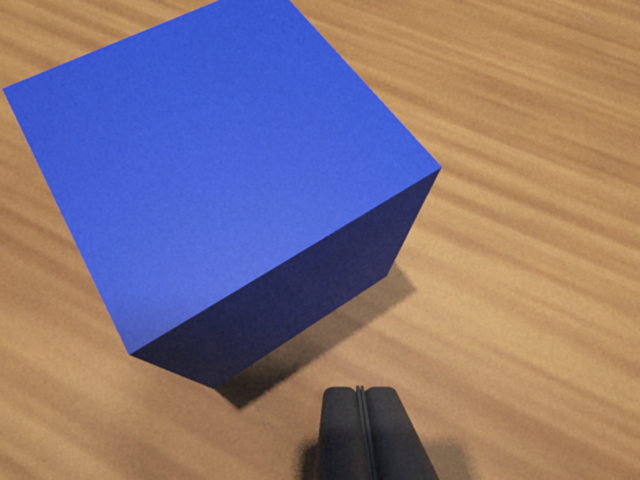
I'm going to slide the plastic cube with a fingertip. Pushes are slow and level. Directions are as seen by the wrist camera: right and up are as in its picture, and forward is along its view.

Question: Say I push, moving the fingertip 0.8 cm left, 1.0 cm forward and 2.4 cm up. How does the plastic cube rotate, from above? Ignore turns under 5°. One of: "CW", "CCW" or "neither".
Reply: CCW

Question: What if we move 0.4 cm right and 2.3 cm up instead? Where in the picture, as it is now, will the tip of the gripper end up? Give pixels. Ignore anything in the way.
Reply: (379, 287)
